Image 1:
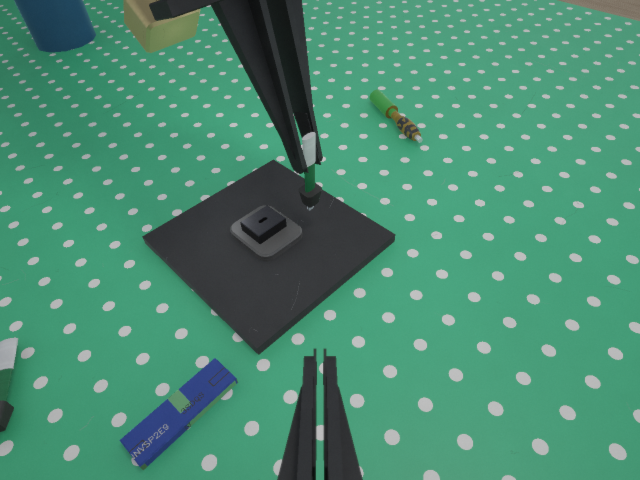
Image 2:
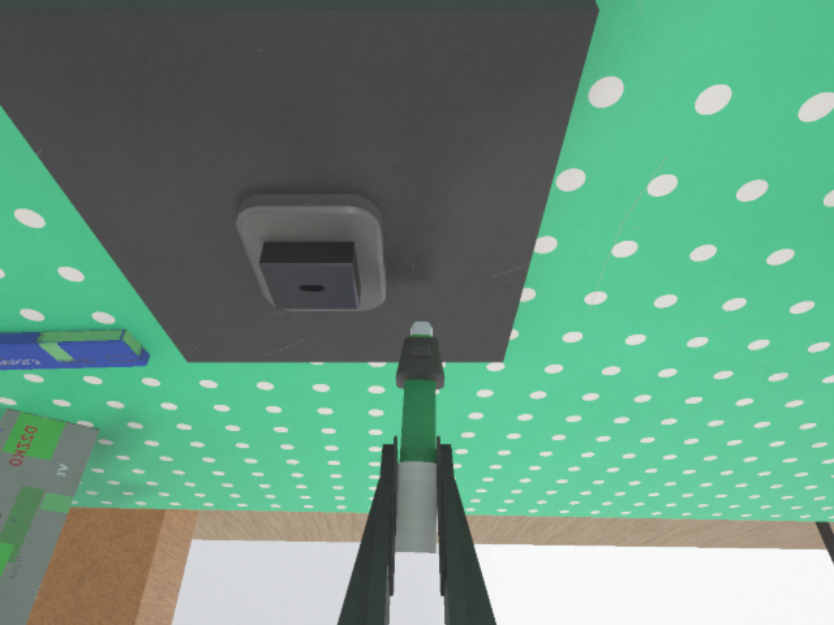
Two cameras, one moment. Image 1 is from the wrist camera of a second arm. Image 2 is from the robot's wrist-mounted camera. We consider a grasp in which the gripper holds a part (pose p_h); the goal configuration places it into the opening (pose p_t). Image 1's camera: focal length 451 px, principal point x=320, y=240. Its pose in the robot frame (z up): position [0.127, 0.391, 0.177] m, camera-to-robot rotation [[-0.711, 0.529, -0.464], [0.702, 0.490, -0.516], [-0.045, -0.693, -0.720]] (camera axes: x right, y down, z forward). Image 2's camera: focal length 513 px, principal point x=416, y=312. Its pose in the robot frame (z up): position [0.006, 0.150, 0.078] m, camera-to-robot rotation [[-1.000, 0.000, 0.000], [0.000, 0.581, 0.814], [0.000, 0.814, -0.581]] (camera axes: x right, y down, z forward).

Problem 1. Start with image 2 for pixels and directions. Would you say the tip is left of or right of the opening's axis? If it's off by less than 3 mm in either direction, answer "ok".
Right
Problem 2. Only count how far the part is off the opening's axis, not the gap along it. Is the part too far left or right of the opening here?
right
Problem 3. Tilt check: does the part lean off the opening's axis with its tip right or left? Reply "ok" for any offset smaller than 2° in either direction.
ok
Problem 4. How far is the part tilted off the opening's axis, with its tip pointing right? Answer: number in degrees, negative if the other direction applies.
1
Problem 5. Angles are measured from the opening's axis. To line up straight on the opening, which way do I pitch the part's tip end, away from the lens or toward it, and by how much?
Away from the lens, 5°
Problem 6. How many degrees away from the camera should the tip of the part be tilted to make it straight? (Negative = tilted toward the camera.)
5°
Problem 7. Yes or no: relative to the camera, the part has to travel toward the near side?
Yes
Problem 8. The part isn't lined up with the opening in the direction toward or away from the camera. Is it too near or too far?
Too far
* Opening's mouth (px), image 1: x=262, y=219
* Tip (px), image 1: x=310, y=208
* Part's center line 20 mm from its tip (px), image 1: x=310, y=182
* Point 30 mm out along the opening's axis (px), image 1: x=254, y=175
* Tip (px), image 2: x=421, y=323
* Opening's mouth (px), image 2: x=311, y=288
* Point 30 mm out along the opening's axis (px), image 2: x=292, y=418
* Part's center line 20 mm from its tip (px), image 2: x=419, y=403
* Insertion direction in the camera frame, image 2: [0.00, -0.81, 0.58]
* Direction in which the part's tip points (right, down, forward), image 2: [0.03, -0.86, 0.51]
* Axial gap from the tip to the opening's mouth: 0.2 mm
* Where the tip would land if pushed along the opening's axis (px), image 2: x=421, y=322
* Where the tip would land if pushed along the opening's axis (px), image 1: x=310, y=208
